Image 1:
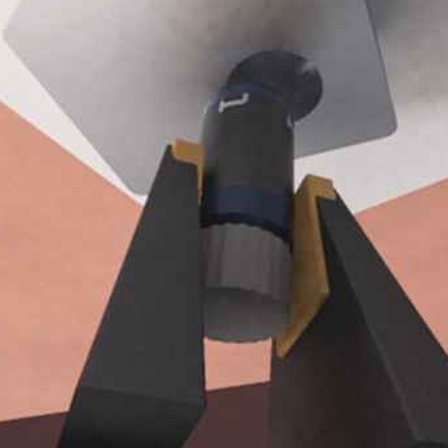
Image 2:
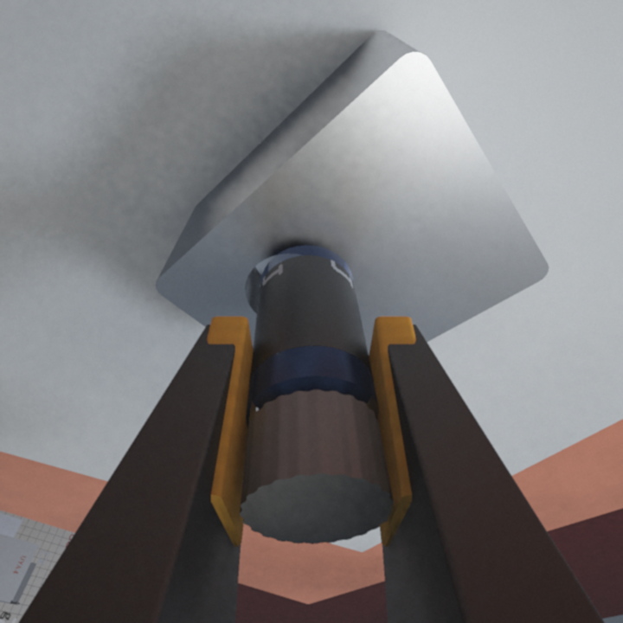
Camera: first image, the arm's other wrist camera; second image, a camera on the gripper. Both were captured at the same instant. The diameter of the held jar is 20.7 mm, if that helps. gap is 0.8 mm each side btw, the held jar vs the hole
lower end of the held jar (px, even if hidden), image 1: (249, 112)
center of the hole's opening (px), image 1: (274, 90)
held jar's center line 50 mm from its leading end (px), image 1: (232, 307)
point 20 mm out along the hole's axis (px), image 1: (275, 152)
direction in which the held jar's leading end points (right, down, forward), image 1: [0.07, -0.71, 0.70]
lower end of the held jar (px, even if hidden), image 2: (306, 280)
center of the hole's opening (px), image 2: (290, 293)
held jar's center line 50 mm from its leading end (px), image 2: (316, 498)
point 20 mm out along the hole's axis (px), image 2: (287, 351)
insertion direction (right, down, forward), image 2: [0.00, -0.63, 0.77]
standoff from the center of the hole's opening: 3 mm
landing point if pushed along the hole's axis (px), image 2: (306, 273)
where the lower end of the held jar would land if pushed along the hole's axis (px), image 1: (249, 103)

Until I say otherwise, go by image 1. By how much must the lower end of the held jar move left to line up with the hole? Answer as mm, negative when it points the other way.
-6

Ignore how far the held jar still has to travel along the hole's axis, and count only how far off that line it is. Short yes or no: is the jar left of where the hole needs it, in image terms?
Yes

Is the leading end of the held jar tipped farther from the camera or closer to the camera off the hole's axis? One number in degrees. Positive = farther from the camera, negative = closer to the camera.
1

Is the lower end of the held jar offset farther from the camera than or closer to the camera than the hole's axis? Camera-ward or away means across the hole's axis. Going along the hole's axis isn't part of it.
farther

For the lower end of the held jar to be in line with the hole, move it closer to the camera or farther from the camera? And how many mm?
closer, 4 mm

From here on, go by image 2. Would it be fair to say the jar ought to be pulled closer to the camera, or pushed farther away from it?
pushed

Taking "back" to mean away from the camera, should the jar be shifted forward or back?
back
